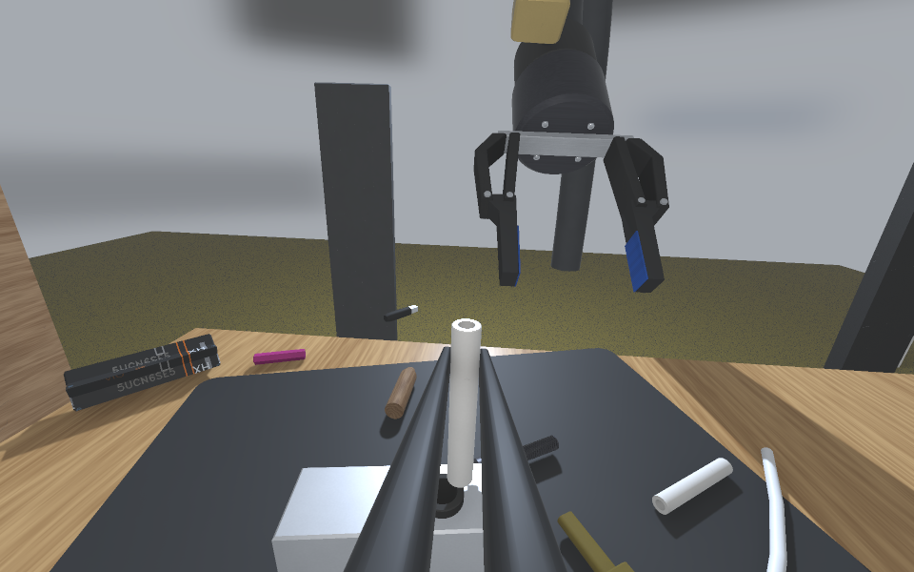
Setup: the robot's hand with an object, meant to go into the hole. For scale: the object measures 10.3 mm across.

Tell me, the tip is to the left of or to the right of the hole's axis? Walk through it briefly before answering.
Tip at (459, 476), hole at (442, 490)
Gap along the axis ≈ 7.5 mm
Pushed straight in, it lands at (459, 490)
Its miss has a component of 16.8 px to the right
Scale that way ≈ 2.44 px/mm
Offset = 16.8 / 2.44 = 6.9 mm
Answer: right
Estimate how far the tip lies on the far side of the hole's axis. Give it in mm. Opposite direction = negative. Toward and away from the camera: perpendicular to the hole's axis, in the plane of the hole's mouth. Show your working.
Tip at (459, 476), hole at (442, 490)
Gap along the axis ≈ 7.5 mm
Pushed straight in, it lands at (459, 490)
Its miss has a component of 0.7 px further from the camera
Scale that way ≈ 2.14 px/mm
Offset = 0.7 / 2.14 = 0.3 mm
Answer: 0.3
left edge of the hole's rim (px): (427, 490)
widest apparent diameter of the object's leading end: 25 px
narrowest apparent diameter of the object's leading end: 21 px
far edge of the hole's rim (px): (443, 477)
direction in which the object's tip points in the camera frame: [-0.03, 0.94, 0.34]
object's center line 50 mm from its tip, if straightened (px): (464, 369)
